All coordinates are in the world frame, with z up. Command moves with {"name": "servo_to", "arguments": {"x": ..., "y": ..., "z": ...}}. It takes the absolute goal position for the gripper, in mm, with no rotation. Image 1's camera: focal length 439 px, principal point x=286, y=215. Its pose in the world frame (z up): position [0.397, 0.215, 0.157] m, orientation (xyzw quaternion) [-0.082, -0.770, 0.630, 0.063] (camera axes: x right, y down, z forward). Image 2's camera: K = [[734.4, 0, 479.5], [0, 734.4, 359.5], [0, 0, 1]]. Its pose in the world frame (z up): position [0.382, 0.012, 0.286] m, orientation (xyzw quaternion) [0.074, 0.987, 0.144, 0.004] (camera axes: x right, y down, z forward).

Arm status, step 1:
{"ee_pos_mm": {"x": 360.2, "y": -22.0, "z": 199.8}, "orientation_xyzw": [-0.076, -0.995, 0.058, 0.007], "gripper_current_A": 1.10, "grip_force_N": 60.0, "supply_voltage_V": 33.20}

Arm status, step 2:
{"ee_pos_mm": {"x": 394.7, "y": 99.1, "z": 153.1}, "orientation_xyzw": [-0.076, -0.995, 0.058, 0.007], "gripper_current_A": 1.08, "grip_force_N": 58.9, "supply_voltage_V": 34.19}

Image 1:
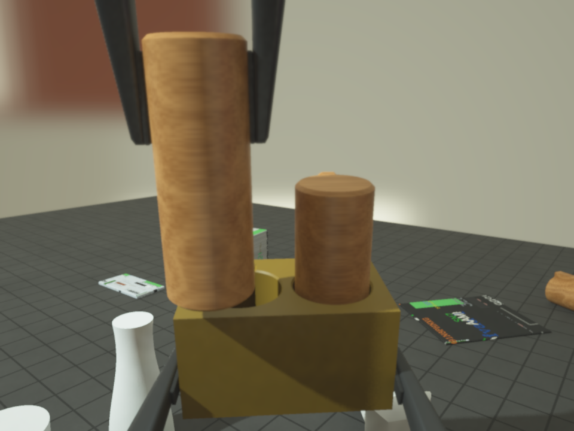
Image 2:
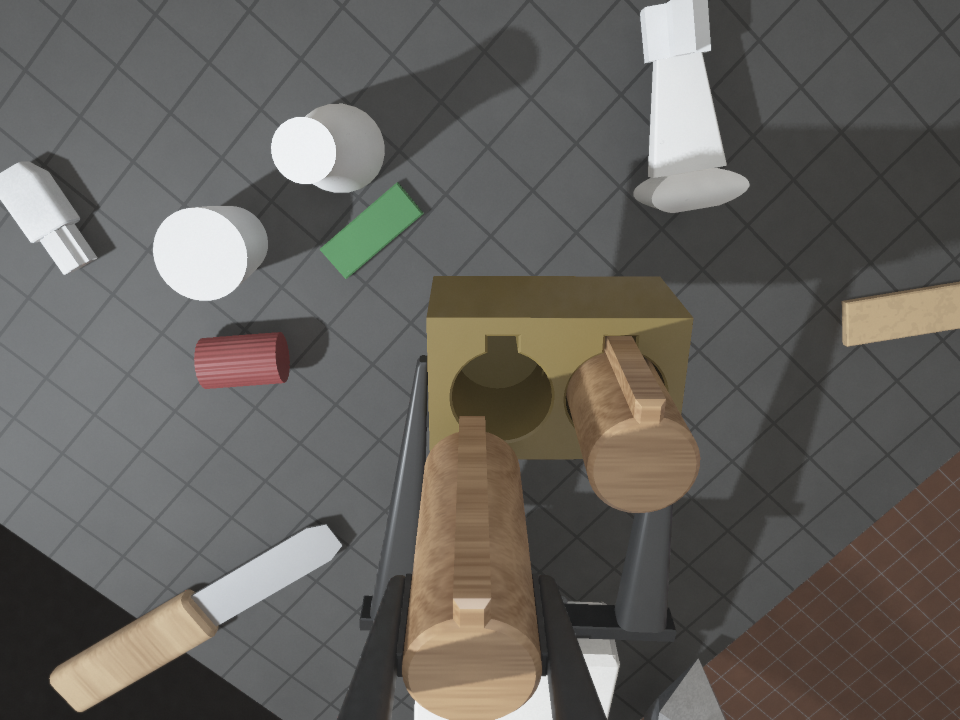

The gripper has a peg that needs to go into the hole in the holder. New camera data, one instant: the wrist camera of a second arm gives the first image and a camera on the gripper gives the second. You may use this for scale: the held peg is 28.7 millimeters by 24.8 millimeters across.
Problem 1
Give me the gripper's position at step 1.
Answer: {"x": 360.2, "y": -22.0, "z": 199.8}

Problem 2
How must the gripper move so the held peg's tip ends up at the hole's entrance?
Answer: {"name": "servo_to", "arguments": {"x": 384.3, "y": 82.6, "z": 147.5}}

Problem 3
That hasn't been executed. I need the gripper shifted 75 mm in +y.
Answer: {"name": "servo_to", "arguments": {"x": 394.7, "y": 174.1, "z": 153.1}}
